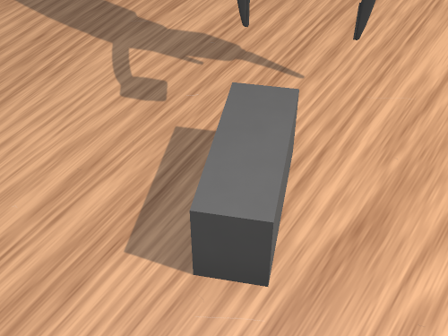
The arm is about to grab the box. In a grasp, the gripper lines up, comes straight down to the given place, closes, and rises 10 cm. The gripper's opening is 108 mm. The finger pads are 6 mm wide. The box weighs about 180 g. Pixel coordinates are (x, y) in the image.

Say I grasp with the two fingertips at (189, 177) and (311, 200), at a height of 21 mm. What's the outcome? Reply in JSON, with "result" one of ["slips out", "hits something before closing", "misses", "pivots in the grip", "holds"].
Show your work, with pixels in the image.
Way in: clear.
The fingers overlap it by 52 mm from their tips.
Width at the pads: 60 mm
Once gripped, the pads press on it head-on.
Weight: about 180 g
Center of mass: (249, 177), 2 mm horizontally from the middle of where it's gripped
The pads can hold that.
Answer: {"result": "holds"}
